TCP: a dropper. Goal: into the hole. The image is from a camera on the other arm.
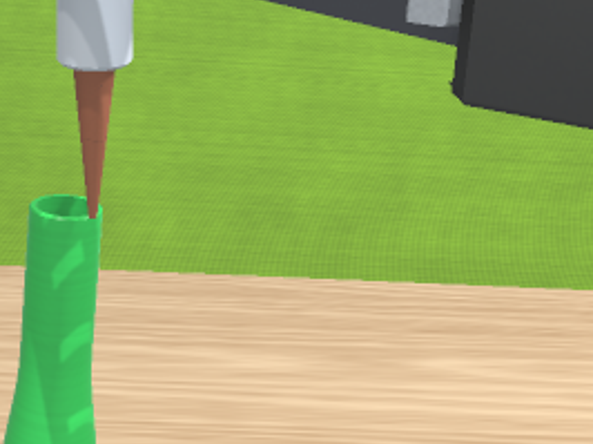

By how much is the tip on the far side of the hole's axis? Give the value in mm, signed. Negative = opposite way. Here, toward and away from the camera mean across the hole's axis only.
-10.8
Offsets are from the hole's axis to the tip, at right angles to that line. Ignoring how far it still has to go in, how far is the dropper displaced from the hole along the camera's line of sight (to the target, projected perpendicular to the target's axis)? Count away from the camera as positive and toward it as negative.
-10.8 mm
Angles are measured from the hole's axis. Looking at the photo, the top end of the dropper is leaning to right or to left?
left
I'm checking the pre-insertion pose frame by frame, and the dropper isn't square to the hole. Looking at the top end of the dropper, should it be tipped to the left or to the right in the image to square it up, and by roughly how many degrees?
To the right, about 3°
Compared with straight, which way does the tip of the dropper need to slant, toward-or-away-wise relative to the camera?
Toward the camera
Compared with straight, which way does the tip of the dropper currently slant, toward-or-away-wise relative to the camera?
Away from the camera
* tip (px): (92, 216)
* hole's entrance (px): (66, 206)
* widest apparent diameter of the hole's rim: 60 px
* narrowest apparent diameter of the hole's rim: 20 px
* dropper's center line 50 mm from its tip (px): (94, 32)
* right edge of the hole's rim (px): (96, 207)
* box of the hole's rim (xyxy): [36, 196, 96, 216]
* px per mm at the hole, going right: 3.7
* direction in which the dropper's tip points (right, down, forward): [-0.02, 0.97, 0.22]
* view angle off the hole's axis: 71°
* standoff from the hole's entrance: 1.3 mm
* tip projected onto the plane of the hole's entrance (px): (92, 221)
